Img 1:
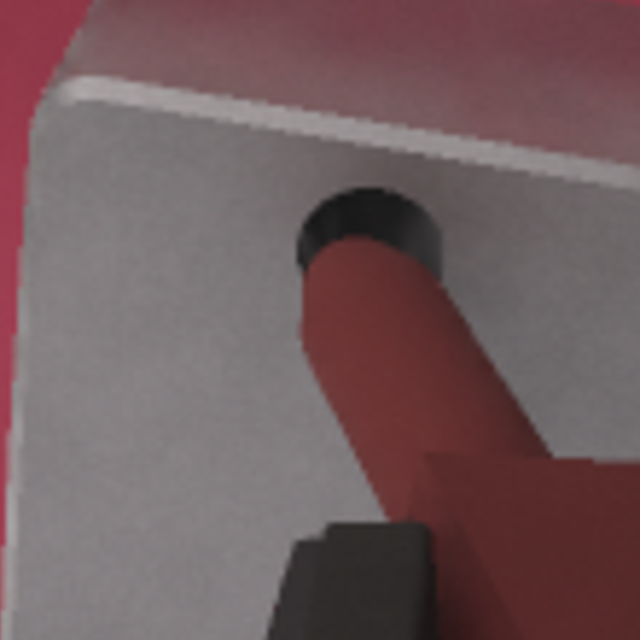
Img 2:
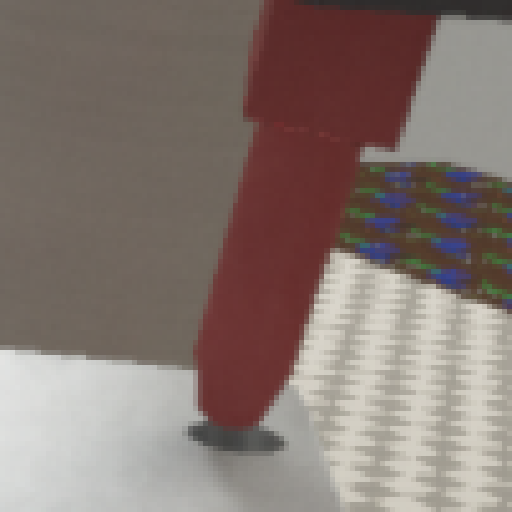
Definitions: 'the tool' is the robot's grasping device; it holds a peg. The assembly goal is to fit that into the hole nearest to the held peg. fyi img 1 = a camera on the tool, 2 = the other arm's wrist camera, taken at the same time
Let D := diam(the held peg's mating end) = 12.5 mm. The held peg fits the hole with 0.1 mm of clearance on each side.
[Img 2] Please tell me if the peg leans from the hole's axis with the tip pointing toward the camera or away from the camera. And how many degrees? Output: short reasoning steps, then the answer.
If it were straight, the peg would be seen about 74° from end-on
It's seen about 55° from end-on
Its back end leans 74 - 55 = 19° toward the camera, so its tip points away from the camera
Answer: 19° away

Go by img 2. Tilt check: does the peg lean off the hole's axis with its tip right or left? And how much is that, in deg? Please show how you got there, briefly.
Tip at (229, 408)
50 mm back along its center line: (335, 51)
If it were straight, that would be at (284, 4)
The difference has a component of 55.3 px right
At about 8.86 px/mm, that's 55.3 / 8.86 = 6.2 mm
Its back end leans asin(6.2 / 50) = 7° that way, so its tip points left
Answer: 7° left
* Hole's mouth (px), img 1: (371, 255)
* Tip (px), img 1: (352, 284)
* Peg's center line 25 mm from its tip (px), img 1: (436, 431)
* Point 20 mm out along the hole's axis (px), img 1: (348, 379)
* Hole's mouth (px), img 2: (235, 436)
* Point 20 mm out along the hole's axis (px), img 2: (257, 281)
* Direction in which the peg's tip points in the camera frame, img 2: [-0.16, 0.80, 0.58]
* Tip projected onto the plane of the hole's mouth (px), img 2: (225, 433)
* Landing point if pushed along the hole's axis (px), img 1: (356, 265)

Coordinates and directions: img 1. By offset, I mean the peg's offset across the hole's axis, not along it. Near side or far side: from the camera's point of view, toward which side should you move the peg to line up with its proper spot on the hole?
Near side

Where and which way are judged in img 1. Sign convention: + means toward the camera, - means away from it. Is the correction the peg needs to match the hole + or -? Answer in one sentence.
The correction is +.
